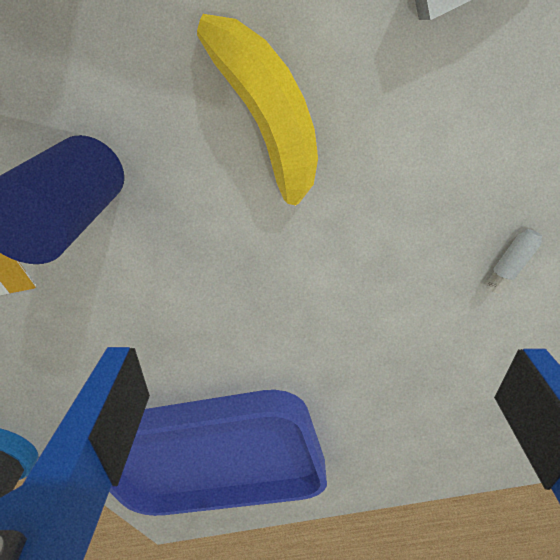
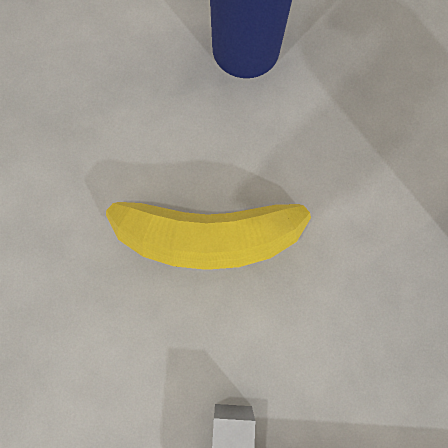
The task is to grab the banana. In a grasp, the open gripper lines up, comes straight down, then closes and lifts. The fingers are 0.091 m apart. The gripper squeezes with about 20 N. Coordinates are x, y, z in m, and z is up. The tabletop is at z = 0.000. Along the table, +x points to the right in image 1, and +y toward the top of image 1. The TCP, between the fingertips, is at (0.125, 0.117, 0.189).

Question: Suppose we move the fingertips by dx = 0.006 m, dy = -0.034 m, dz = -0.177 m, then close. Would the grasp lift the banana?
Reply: No.

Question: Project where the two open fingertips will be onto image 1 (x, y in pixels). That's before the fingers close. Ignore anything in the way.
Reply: (241, 207) and (373, 207)

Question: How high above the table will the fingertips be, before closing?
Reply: 0.012 m

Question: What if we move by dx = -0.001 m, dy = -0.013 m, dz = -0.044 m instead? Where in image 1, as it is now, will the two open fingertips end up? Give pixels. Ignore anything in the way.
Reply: (183, 305) and (431, 306)

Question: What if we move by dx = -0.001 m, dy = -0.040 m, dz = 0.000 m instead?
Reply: (166, 459) and (457, 461)

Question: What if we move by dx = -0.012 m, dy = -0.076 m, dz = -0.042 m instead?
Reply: (180, 413) and (378, 414)

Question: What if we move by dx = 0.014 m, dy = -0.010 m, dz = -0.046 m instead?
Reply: (223, 295) and (472, 296)

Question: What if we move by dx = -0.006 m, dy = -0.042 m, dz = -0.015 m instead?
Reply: (163, 421) and (424, 422)

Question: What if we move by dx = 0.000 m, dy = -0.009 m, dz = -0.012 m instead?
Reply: (161, 361) and (474, 363)

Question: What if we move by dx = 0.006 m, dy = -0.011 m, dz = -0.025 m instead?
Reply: (193, 334) and (475, 335)
